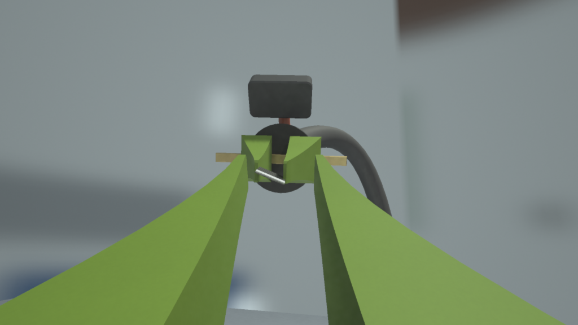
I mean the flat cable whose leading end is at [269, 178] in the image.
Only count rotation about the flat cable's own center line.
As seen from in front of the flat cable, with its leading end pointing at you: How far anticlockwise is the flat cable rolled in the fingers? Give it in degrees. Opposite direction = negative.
-22
